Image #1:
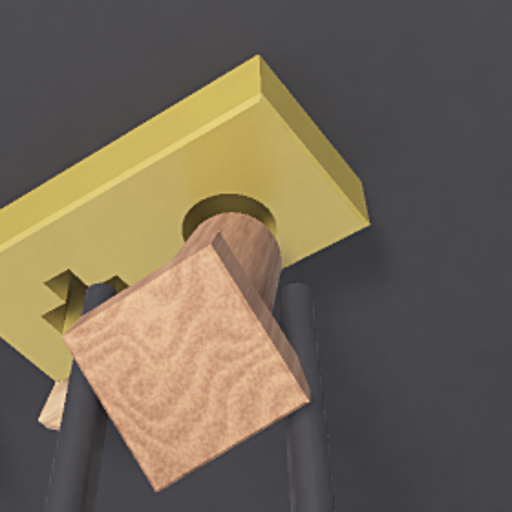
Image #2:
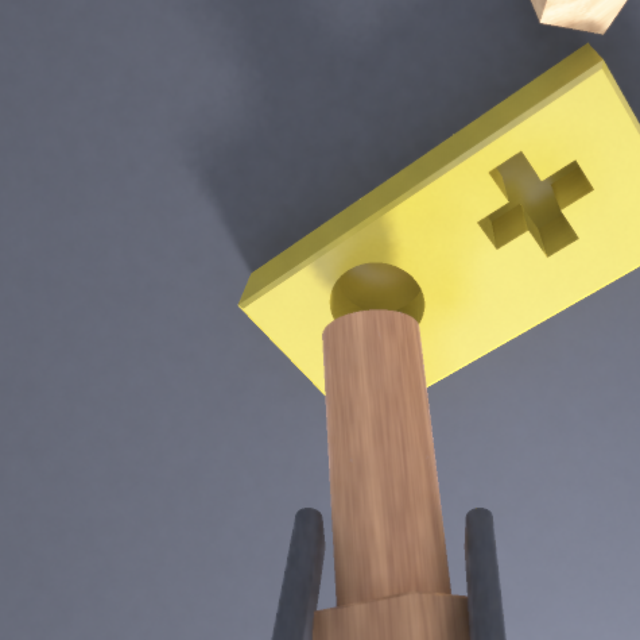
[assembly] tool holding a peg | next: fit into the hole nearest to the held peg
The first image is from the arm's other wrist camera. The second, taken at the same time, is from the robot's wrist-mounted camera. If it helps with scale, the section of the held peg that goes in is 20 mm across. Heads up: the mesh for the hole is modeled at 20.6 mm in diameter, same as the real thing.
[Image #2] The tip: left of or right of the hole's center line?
Left
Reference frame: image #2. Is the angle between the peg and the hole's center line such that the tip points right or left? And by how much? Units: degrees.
10° left
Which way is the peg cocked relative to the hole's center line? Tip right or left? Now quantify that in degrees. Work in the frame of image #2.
10° left
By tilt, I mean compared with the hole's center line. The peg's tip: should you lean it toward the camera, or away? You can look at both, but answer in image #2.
away
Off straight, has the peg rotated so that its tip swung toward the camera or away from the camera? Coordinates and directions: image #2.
Toward the camera
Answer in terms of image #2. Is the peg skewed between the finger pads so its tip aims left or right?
Left
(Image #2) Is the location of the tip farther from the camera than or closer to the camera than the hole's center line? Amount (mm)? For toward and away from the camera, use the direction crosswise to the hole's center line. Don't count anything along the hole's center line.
0.9 mm farther
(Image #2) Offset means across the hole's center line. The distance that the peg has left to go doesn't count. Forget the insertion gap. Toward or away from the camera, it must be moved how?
Toward the camera
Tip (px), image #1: [232, 261]
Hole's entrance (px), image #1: [229, 230]
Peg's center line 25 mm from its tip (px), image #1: [217, 293]
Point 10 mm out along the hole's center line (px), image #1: [229, 263]
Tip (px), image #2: [371, 333]
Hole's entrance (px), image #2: [377, 304]
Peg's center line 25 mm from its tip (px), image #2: [381, 450]
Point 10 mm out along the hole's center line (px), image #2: [374, 329]
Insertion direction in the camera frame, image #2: [0.00, -0.52, 0.85]
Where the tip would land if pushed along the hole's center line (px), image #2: [373, 308]
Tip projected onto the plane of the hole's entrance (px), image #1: [232, 227]
